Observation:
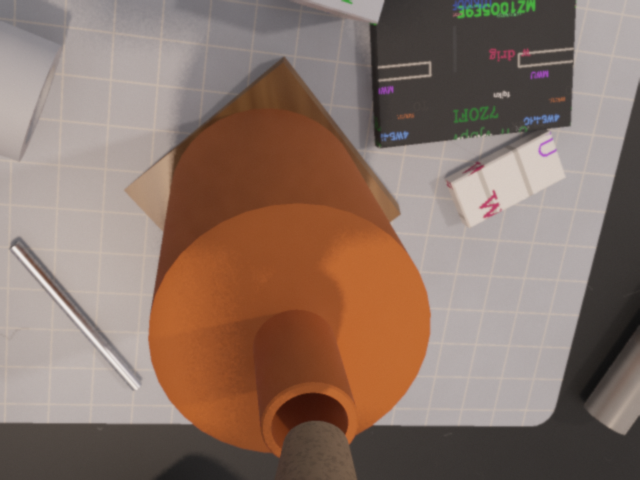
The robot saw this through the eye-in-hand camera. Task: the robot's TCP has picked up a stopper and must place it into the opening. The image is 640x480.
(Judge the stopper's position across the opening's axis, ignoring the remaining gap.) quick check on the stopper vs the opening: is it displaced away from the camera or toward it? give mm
toward the camera, 6.7 mm
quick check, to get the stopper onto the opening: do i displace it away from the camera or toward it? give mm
away from the camera, 6.7 mm
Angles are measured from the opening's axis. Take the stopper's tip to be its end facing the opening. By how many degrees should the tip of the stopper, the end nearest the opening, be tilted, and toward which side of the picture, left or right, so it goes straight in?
7° to the left
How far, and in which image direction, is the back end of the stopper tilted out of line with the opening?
7° to the left
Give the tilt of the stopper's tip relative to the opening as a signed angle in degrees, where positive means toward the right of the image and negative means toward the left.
+7°
